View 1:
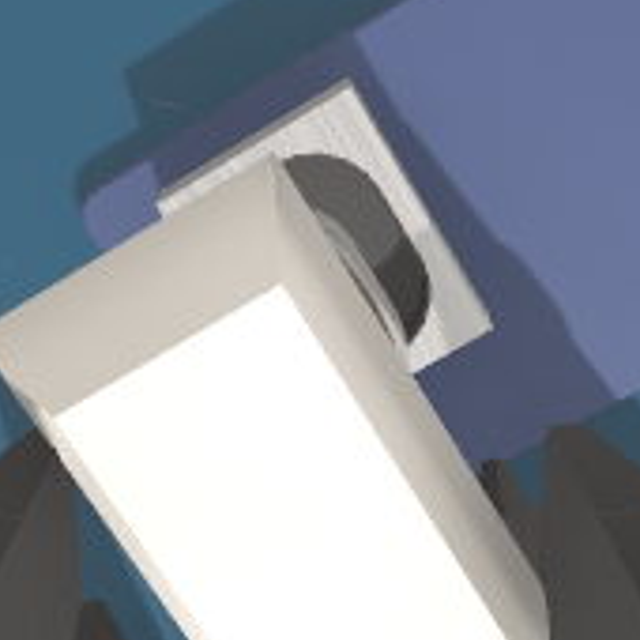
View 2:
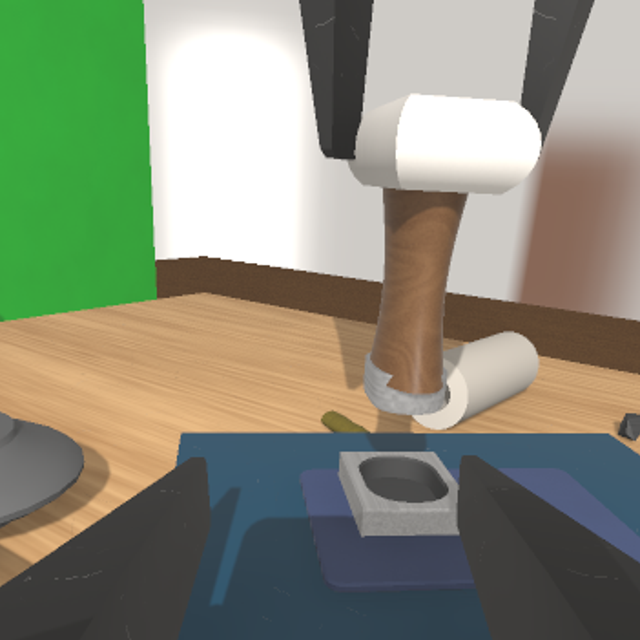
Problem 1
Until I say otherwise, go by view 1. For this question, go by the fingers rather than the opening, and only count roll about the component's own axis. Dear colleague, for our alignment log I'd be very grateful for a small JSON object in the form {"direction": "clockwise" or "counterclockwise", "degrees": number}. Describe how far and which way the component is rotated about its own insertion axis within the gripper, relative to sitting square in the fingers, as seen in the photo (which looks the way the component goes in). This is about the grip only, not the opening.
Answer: {"direction": "counterclockwise", "degrees": 31}
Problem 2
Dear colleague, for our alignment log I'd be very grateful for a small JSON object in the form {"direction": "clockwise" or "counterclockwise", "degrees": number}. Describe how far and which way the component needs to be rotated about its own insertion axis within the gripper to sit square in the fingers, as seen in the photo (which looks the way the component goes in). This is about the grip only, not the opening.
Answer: {"direction": "clockwise", "degrees": 31}
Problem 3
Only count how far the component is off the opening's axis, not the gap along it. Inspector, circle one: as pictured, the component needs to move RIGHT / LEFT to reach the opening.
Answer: Right
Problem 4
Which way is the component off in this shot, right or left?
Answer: It's off to the left.
